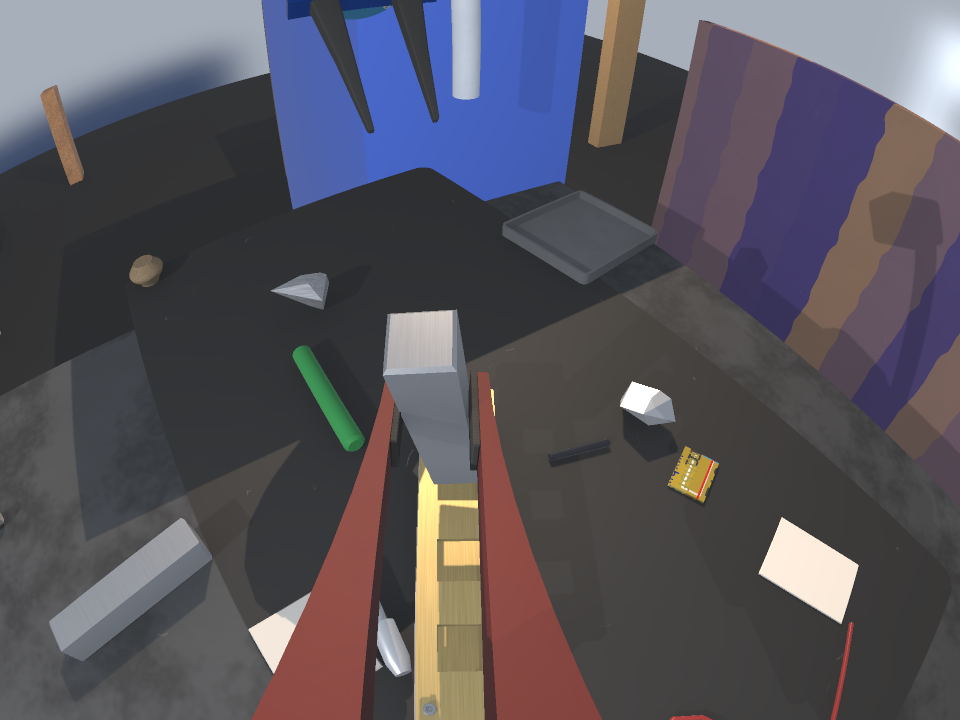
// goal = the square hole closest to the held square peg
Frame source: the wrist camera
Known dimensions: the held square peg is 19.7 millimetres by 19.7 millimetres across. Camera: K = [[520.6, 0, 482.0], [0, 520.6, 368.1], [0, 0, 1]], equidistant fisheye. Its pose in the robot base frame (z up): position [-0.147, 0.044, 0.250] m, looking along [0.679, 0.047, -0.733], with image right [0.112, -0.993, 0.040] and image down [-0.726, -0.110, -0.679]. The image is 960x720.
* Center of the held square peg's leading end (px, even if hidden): x=456, y=463
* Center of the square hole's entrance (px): x=458, y=481
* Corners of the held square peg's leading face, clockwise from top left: x=437, y=445, x=475, y=444, x=476, y=481, x=436, y=482
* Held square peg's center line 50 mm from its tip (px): x=442, y=418
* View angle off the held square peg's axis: 20 degrees
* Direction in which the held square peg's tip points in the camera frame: [0.05, 0.49, 0.87]
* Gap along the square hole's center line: 16.7 mm
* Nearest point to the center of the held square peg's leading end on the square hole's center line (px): x=458, y=463
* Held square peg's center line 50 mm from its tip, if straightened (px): x=456, y=390
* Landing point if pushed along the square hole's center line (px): x=456, y=482
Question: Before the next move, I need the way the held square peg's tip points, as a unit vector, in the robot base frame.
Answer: [0.24, -0.06, -0.97]
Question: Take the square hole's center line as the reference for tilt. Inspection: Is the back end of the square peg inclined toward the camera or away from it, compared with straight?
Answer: The back end is inclined 14° toward the camera.
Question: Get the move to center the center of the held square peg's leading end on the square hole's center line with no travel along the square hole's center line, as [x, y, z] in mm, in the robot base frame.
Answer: [0.3, -1.1, 0.0]
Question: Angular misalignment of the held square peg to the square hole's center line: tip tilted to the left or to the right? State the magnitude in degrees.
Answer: Right, 5 degrees
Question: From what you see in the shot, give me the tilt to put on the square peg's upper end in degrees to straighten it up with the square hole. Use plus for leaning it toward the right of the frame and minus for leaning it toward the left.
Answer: 5°
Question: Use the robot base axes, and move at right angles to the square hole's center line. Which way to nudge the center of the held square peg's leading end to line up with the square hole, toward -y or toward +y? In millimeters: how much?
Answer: -y, 1.1 mm
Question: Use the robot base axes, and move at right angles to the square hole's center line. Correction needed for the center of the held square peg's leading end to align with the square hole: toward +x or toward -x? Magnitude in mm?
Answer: +x, 0.3 mm
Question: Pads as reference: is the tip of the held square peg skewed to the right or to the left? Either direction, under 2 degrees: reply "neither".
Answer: Right
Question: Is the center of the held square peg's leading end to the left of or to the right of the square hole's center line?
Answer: Left
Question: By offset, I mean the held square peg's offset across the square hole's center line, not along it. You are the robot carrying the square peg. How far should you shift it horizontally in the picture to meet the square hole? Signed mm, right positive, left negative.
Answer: +1.1 mm
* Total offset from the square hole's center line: 1.1 mm
